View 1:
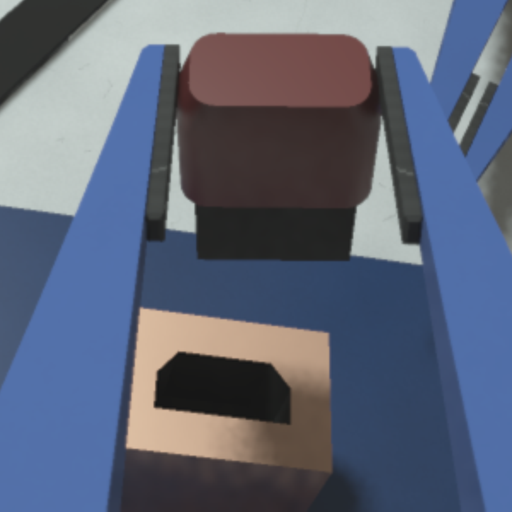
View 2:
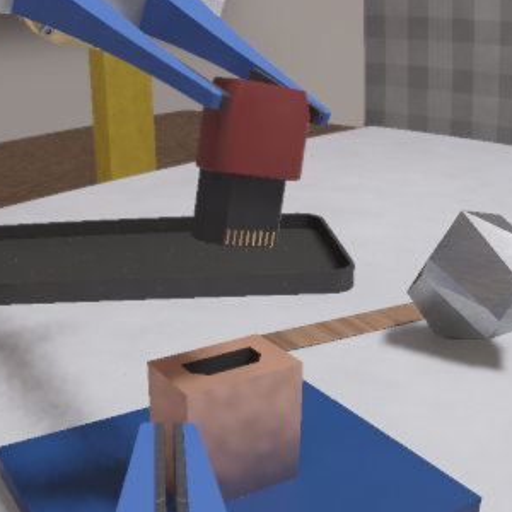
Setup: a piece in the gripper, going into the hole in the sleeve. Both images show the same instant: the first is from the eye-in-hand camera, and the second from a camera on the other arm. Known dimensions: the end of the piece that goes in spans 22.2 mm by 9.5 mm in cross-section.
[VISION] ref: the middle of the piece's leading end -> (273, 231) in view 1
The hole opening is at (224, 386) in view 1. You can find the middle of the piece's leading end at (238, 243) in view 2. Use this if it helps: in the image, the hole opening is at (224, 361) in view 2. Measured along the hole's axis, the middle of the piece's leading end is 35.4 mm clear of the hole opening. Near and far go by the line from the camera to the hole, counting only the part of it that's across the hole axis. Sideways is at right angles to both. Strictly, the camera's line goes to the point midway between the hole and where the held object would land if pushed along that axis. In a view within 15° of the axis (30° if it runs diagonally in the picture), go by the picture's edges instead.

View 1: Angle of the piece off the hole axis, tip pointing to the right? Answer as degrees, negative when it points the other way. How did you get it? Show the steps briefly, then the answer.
Tip at (273, 231)
30 mm back along its center line: (277, 112)
If it were straight, that would be at (324, 111)
The difference has a component of 41.9 px to the left
At about 7.7 px/mm, that's 41.9 / 7.7 = 5.4 mm
Its rear end leans asin(5.4 / 30) = 10° that way, so its tip points to the right
Answer: +10

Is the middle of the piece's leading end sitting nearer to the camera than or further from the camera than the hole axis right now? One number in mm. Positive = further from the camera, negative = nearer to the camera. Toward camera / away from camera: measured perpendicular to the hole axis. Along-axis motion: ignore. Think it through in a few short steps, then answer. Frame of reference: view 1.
View 1: tip at (273, 231), hole at (224, 386)
View 2: tip at (238, 243), hole at (224, 361)
Let g be the gap along the axis, d the offset away from view 1's camera, and s the offset to the right in view 1
s ≈ -2.6 mm
In view 1 it looks 22.2 mm out along the axis: 0.45 g + 0.89 d + 0.01 s = 22.2
In view 2 it looks 29.2 mm out along the axis: 0.9 g - 0.43 d - 0.08 s = 29.2
Solving: g = 35.6 mm, d = 7.0 mm
Answer: +7.0

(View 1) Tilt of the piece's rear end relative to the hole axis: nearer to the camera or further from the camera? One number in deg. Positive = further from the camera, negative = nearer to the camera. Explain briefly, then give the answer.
Tip at (273, 231)
30 mm back along its center line: (277, 112)
If it were straight, that would be at (324, 111)
The difference has a component of 17.5 px nearer to the camera
At about 5.98 px/mm, that's 17.5 / 5.98 = 2.9 mm
Its rear end leans asin(2.9 / 30) = 6° that way, so its tip points further from the camera
Answer: -6
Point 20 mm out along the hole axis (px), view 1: (250, 328)
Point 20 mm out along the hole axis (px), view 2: (223, 292)
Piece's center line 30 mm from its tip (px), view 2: (255, 122)
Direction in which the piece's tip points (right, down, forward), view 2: [-0.12, 0.95, 0.28]
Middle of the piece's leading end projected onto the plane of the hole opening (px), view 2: (239, 372)
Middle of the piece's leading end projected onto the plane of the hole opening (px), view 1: (225, 342)

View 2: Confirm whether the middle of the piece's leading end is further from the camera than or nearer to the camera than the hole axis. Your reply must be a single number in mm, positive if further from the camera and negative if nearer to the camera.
-6.4
